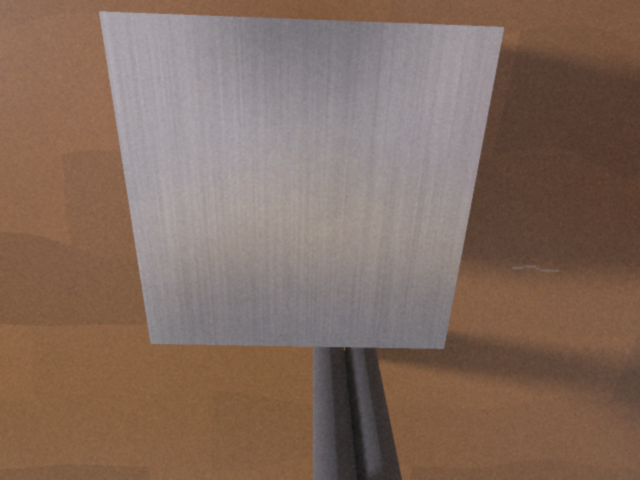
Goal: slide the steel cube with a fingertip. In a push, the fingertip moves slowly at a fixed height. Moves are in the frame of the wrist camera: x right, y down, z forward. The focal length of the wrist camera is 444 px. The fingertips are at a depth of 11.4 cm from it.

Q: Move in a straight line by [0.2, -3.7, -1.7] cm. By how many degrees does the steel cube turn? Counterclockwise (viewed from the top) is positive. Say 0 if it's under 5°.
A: 9
